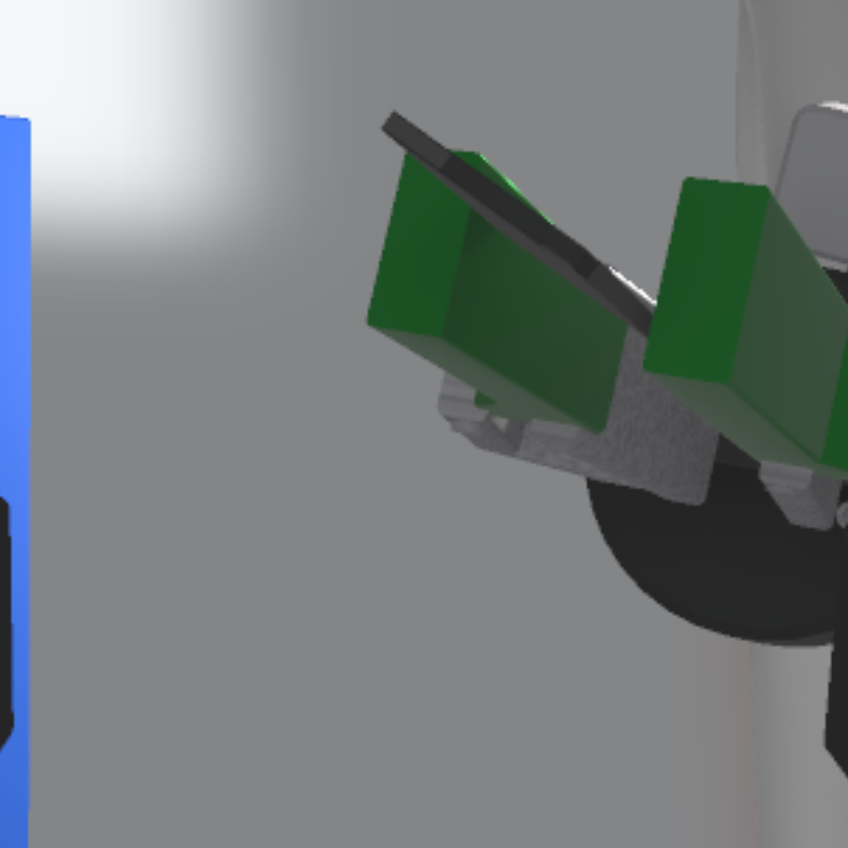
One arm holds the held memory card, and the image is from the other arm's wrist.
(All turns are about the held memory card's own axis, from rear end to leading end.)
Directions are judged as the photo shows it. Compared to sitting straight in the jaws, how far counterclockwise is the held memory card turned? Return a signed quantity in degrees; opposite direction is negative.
-26

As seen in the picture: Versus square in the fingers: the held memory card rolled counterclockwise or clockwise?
clockwise

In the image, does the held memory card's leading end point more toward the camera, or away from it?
toward
